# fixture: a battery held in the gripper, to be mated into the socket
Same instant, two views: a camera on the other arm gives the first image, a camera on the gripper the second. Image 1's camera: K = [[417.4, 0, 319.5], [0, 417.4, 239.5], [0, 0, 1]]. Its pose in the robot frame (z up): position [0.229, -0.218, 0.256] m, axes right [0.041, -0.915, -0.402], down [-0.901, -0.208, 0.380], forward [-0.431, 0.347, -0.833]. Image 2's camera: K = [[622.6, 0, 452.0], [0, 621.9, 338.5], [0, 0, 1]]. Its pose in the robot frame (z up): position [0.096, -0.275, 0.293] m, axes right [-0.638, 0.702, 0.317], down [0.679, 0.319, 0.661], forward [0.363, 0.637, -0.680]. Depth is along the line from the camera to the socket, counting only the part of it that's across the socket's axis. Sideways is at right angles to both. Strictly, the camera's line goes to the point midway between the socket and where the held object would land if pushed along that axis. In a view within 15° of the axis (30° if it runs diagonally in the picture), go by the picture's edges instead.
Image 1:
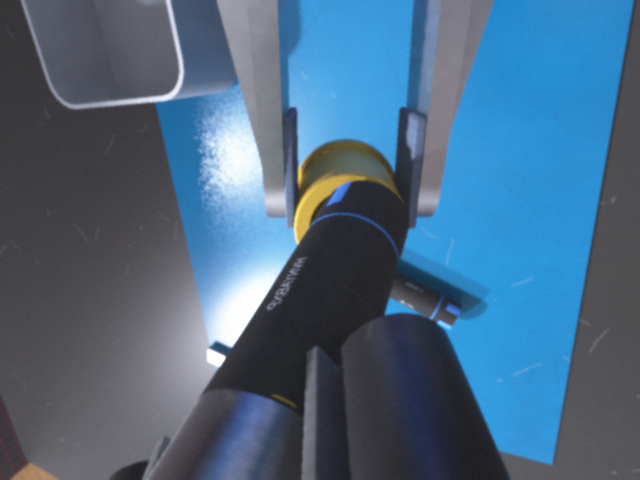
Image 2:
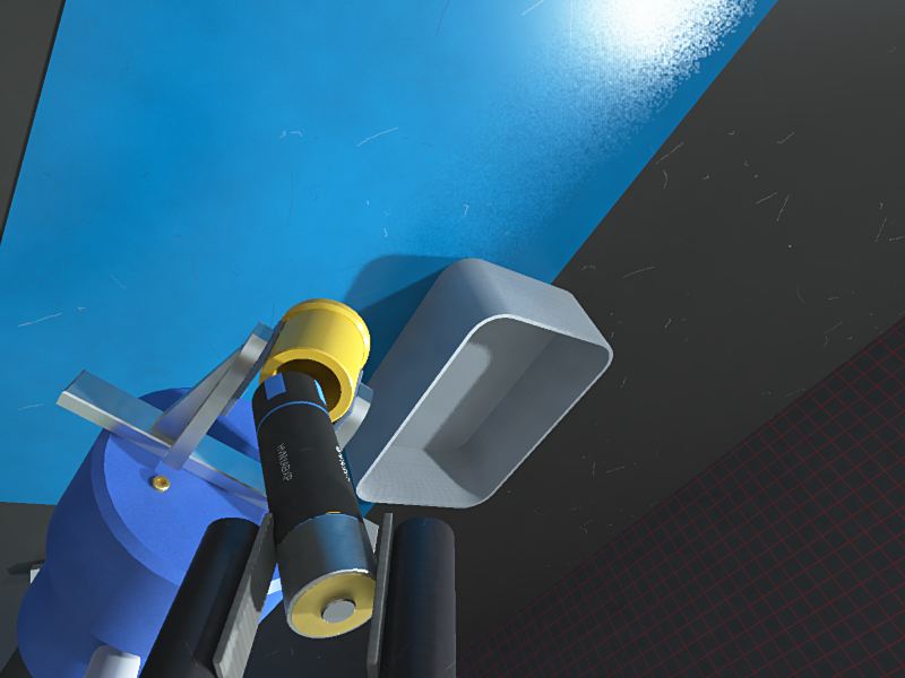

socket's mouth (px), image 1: [351, 229]
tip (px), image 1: [365, 218]
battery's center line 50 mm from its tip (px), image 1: [268, 433]
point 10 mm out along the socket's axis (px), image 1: [354, 249]
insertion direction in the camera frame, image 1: [0.00, -0.43, 0.90]
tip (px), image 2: [287, 399]
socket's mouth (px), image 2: [305, 388]
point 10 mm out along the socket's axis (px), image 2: [298, 410]
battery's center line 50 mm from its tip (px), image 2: [322, 543]
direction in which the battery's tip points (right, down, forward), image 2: [-0.35, -0.50, 0.79]
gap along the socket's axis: 3.1 mm
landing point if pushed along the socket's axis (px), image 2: [289, 393]
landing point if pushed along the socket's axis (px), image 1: [364, 213]
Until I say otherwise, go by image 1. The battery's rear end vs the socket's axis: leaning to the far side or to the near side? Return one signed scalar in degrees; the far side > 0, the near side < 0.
5
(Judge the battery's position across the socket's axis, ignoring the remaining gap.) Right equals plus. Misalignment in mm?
3.5 mm
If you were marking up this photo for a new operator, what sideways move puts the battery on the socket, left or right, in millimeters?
Left, 3.5 mm
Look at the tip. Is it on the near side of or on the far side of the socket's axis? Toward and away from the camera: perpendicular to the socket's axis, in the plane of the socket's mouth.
near side
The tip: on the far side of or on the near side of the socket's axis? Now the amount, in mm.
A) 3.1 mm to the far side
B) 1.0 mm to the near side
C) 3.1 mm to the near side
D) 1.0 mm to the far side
C
